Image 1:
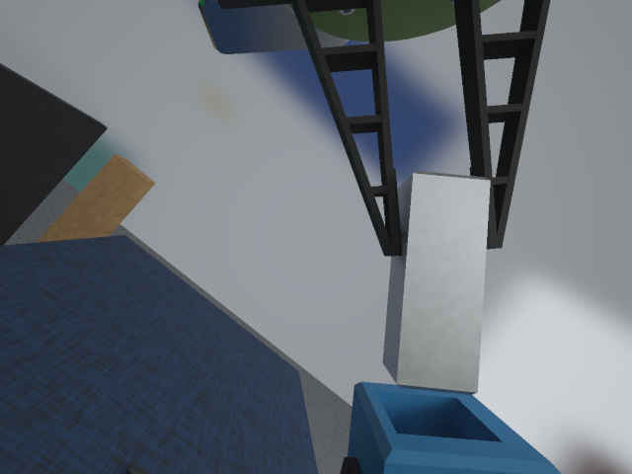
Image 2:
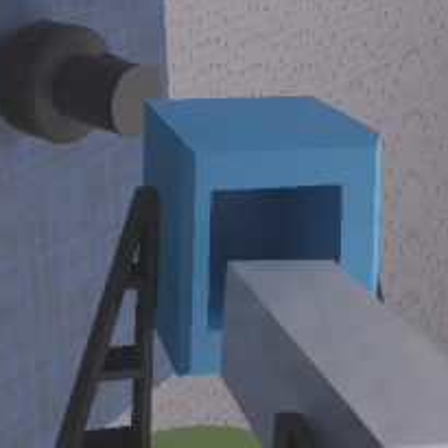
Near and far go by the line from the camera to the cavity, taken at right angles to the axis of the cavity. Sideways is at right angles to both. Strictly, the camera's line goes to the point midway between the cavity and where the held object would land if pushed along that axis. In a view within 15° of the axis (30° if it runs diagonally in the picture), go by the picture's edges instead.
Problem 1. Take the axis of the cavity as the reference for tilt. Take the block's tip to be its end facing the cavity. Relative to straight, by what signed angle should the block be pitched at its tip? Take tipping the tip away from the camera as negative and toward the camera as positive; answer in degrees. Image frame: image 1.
-2°
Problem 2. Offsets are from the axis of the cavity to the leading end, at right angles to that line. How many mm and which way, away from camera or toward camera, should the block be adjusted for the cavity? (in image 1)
6.1 mm away from the camera.
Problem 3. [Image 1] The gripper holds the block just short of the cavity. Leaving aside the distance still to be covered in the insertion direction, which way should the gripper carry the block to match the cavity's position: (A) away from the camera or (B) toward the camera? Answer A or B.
A
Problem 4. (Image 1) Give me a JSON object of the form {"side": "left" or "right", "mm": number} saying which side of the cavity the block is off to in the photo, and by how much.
{"side": "left", "mm": 2.1}
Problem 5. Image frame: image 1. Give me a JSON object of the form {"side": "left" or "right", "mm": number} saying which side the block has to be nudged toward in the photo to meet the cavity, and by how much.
{"side": "right", "mm": 2.1}
